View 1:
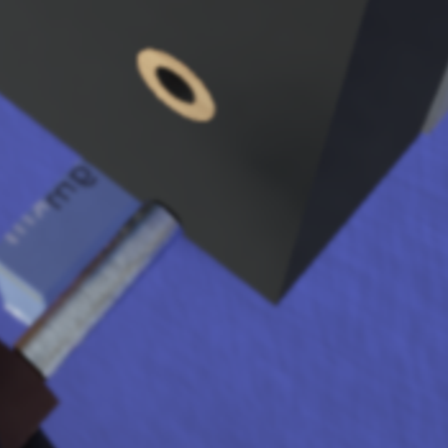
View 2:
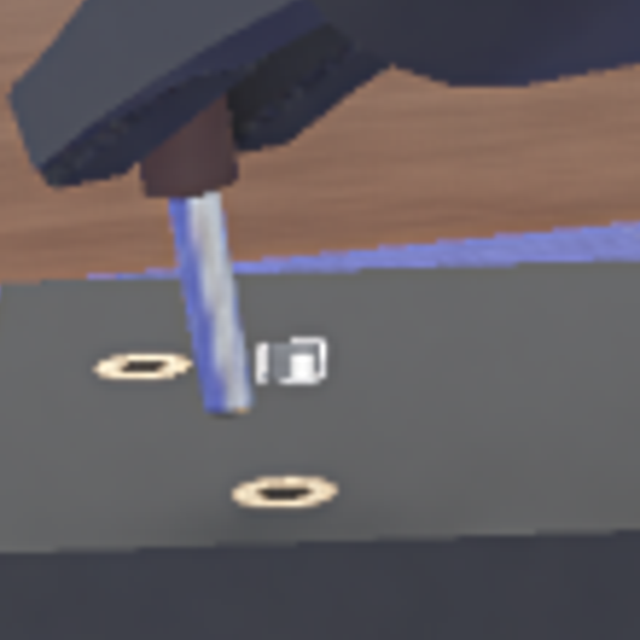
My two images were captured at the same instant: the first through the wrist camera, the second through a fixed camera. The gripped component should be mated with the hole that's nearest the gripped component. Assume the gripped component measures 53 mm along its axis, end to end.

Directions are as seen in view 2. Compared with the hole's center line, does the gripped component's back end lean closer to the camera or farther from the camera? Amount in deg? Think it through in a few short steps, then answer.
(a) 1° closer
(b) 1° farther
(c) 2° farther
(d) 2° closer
If it were straight, the gripped component would be seen about 75° from end-on
It's seen about 77° from end-on
Its back end leans 77 - 75 = 2° farther from the camera, so its leading end points closer to the camera
Answer: c

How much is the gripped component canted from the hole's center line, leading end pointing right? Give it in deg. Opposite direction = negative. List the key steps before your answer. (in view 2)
Leading end at x=230, y=411
20 mm back along its center line: x=187, y=160
If it were straight, that would be at x=218, y=159
The difference has a component of 31.5 px left
At about 13.09 px/mm, that's 31.5 / 13.09 = 2.4 mm
Its back end leans asin(2.4 / 20) = 7° that way, so its leading end points right
Answer: +7

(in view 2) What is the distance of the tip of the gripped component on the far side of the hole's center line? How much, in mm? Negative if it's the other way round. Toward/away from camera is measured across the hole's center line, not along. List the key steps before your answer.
View 2: leading end at x=230, y=411, hole at x=284, y=493
View 1: leading end at x=168, y=212, hole at x=175, y=84
Let g be the gap along the axis, d the offset away from view 2's camera, and s the offset to the right in view 2
s ≈ -4.0 mm
In view 2 it looks 6.5 mm out along the axis: 0.96 g + 0.28 d = 6.5
In view 1 it looks 6.8 mm across the axis (right is positive): -0.94 d - 0.33 s = 6.8
Solving: g = 8.5 mm, d = -5.8 mm
Answer: -5.8

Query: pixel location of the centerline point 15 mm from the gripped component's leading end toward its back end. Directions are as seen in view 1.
x=49, y=341

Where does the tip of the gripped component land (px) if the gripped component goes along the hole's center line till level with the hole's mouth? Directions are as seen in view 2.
x=235, y=516

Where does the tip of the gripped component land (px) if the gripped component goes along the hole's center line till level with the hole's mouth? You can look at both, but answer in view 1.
x=229, y=145
